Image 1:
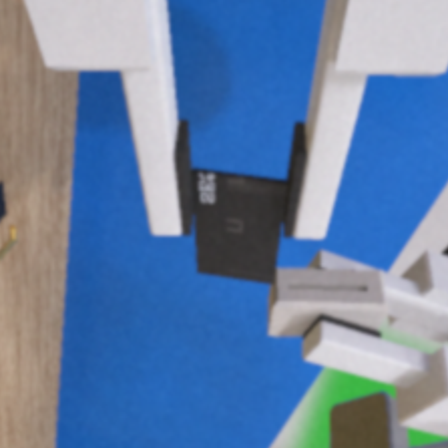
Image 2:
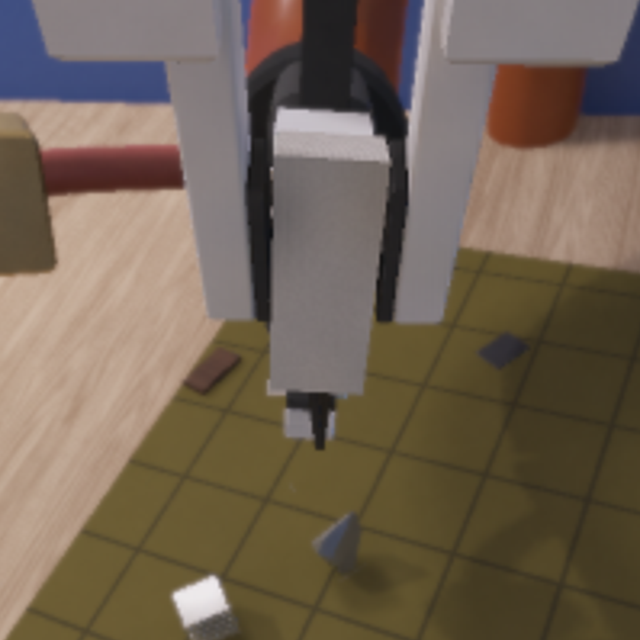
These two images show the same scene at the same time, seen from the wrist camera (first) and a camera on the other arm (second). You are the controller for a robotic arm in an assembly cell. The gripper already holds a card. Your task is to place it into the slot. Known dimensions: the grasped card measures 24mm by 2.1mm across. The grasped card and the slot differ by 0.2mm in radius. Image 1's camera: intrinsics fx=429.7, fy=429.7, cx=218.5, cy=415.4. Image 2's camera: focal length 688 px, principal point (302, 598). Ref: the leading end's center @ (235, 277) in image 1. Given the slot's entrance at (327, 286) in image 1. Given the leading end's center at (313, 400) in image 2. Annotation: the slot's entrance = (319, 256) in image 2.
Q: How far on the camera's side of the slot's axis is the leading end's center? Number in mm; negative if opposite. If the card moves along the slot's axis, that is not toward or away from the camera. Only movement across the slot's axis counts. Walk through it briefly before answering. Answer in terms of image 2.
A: Image 2: leading end at (313, 400), slot at (319, 256)
Image 1: leading end at (235, 277), slot at (327, 286)
Let g be the gap along the axis, d the offset away from image 2's camera, and s the offset to the right in image 2
s ≈ -1.1 mm
In image 2 it looks -26.3 mm out along the axis: 0.33 g - 0.95 d - 0.01 s = -26.3
In image 1 it looks -4.0 mm out along the axis: 0.69 g - 0.17 d + 0.71 s = -4.0
Solving: g = 2.4 mm, d = 28.5 mm
So: -28.5
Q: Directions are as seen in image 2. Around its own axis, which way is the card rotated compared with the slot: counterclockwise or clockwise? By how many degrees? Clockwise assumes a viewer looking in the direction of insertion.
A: clockwise, 10 degrees
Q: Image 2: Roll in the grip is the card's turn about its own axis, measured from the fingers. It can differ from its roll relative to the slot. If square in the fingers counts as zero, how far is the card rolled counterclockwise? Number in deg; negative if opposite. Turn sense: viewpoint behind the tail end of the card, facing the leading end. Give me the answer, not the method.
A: -10
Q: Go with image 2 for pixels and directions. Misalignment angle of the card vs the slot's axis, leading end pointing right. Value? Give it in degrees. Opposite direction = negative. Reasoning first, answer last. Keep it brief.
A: Leading end at (313, 400)
10 mm back along its center line: (317, 376)
If it were straight, that would be at (313, 376)
The difference has a component of 3.6 px right
At about 4.65 px/mm, that's 3.6 / 4.65 = 0.8 mm
Its tail end leans asin(0.8 / 10) = 5° that way, so its leading end points left
So: -5
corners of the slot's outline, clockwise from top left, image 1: (287, 282), (366, 284), (367, 291), (288, 288)
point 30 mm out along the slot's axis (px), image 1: (354, 202)
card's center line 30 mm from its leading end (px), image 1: (239, 183)
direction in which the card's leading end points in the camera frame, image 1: [0.01, 0.49, 0.87]
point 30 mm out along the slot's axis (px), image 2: (319, 202)
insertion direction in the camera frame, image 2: [-0.02, 0.71, -0.70]
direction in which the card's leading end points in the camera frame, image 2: [-0.09, 0.71, -0.70]
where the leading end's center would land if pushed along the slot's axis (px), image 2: (313, 405)
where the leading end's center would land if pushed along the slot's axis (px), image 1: (235, 282)
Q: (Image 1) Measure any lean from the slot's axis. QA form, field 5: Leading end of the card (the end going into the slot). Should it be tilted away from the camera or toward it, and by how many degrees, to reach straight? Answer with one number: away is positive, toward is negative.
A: 4°
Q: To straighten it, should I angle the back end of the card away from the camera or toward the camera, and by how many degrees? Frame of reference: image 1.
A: Toward the camera, 4 degrees
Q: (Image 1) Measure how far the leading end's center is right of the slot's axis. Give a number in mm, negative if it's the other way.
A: -28.5
